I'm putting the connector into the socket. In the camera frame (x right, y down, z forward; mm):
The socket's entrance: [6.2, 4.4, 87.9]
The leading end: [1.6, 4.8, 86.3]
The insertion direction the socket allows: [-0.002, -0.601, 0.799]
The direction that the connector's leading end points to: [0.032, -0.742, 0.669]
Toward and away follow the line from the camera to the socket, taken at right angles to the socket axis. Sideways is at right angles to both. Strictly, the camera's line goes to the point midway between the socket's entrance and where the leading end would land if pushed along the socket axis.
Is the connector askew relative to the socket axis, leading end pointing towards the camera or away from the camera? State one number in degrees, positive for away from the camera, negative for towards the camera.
-11
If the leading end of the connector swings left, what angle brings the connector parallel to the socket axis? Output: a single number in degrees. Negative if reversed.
3
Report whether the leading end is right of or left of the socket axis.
Left
